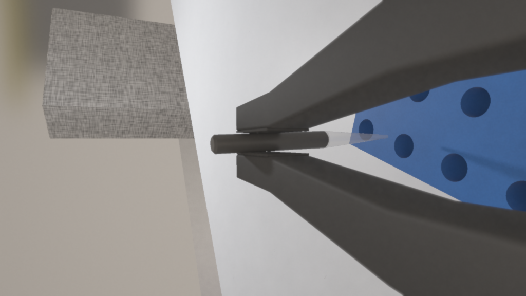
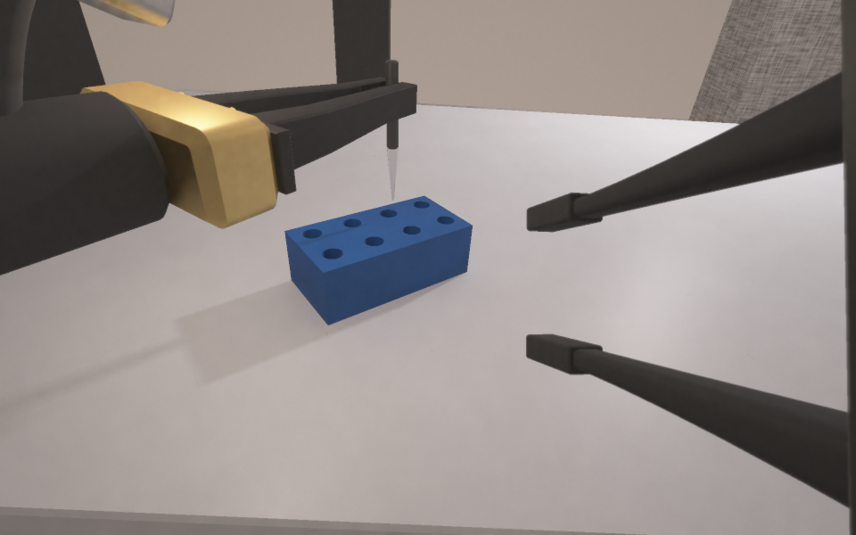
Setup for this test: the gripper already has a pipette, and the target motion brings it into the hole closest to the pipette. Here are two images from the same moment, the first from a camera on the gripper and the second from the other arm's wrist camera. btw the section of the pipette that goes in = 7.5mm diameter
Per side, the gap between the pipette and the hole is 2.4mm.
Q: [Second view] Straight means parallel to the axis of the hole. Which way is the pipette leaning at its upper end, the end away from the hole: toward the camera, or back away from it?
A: Back away from it
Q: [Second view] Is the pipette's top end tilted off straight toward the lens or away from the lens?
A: Away from the lens, 2 degrees.
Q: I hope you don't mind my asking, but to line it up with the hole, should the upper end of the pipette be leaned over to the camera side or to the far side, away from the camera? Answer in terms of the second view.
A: Camera side
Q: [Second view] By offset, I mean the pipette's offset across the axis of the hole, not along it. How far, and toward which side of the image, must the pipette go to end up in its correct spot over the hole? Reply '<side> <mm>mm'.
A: left 3.0mm
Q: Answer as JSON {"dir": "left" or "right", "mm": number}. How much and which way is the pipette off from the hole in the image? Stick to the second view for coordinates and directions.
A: {"dir": "right", "mm": 3.0}
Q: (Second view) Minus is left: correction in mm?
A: -3.0 mm
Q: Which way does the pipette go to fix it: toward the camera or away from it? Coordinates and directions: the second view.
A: Away from the camera, 3.8 mm.
